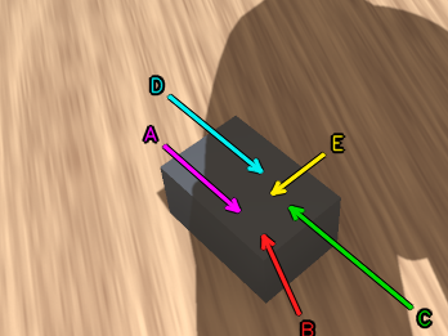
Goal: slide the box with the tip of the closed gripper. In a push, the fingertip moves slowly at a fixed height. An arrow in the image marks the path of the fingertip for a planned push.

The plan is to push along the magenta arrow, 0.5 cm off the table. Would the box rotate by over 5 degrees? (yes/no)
no
